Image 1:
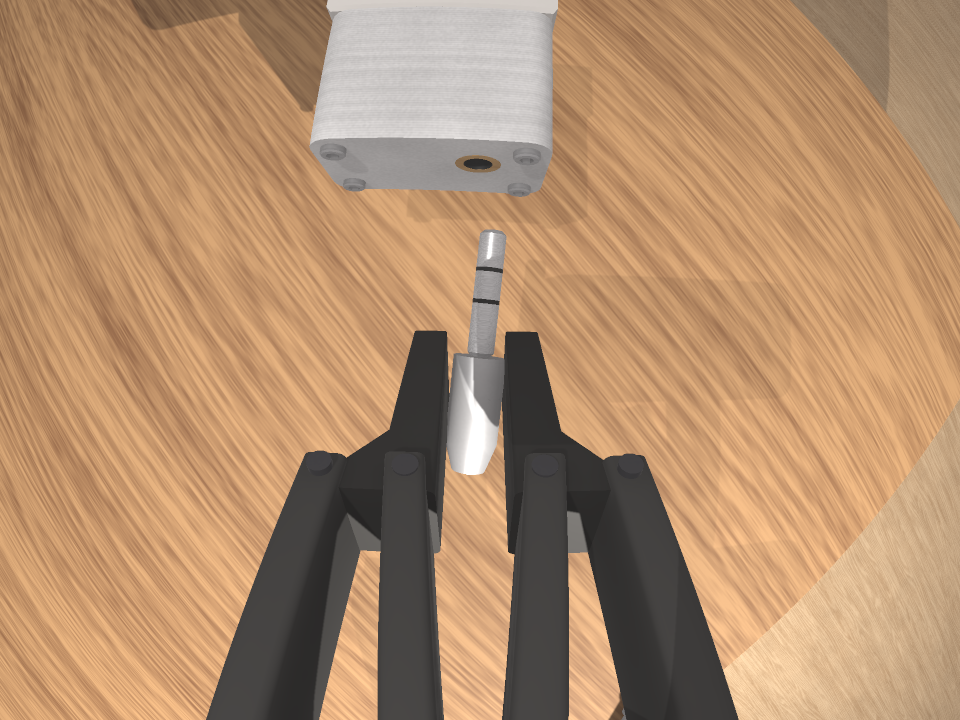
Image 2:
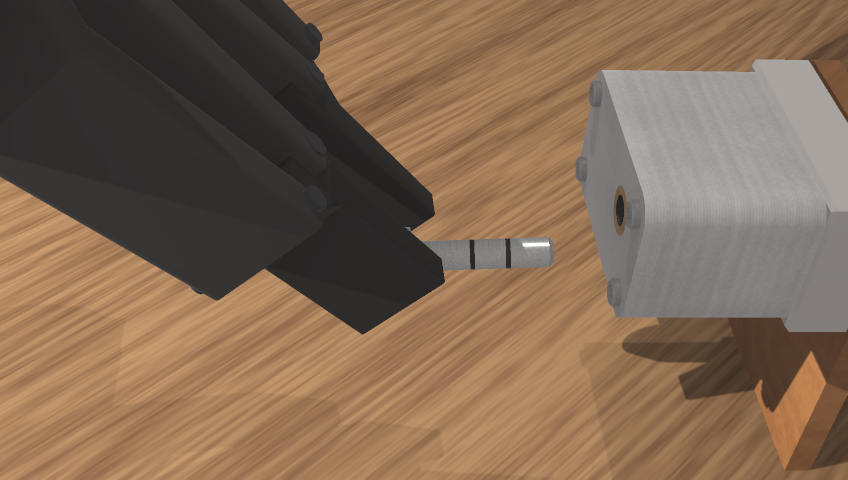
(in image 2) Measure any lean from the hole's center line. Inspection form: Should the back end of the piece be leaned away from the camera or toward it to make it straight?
The back end should be leaned 6° toward the camera.

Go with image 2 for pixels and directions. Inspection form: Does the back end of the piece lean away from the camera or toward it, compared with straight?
The back end leans 6° away from the camera.

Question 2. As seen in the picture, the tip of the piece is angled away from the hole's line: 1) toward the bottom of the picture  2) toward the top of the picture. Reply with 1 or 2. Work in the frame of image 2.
2

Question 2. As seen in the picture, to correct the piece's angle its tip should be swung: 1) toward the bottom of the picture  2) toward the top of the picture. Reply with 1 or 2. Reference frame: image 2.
1

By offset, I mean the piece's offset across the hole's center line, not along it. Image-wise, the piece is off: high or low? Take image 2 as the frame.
Low

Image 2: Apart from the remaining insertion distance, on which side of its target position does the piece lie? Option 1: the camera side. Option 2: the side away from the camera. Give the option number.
2

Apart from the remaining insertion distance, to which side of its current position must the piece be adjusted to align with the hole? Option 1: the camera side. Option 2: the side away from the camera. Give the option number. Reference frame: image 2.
1
